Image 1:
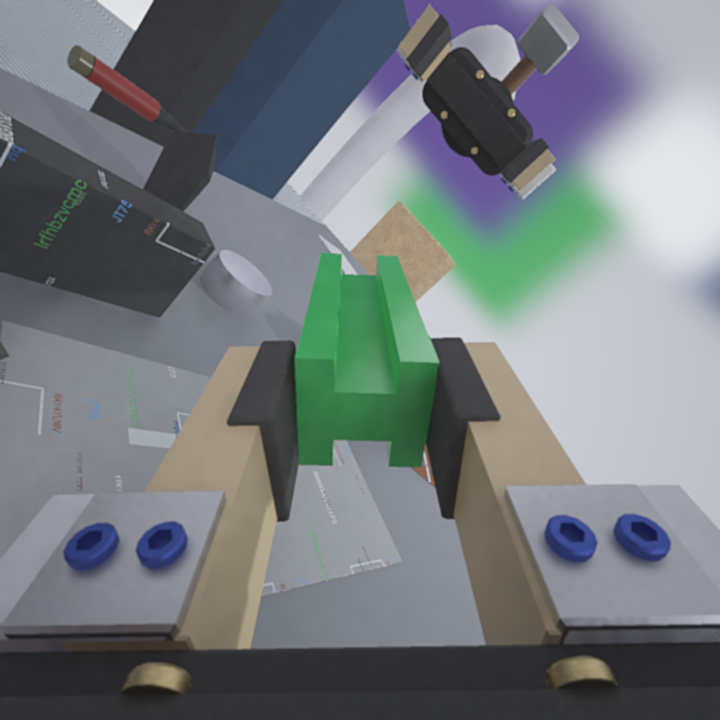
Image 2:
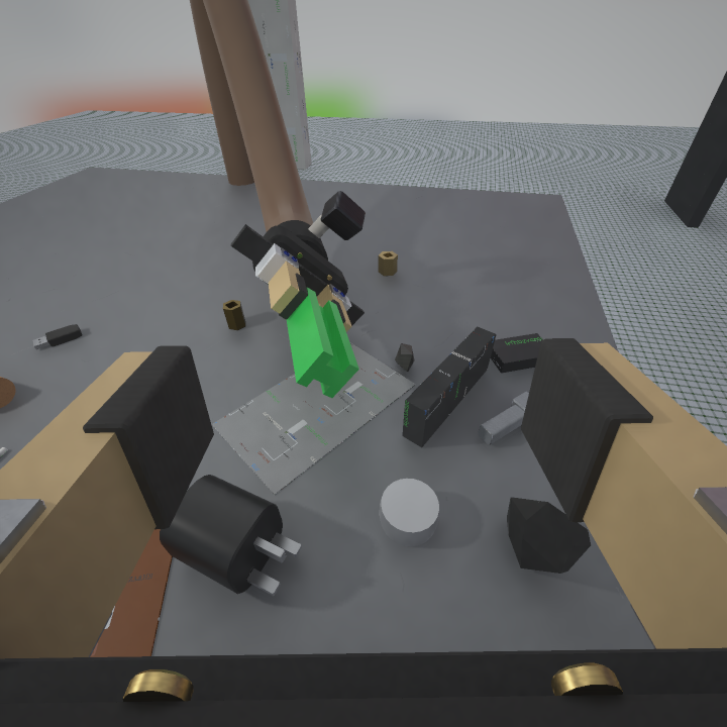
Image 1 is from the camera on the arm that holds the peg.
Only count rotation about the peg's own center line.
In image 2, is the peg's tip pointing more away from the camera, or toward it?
Toward
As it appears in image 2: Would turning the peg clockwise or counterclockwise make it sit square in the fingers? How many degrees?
4 deg clockwise
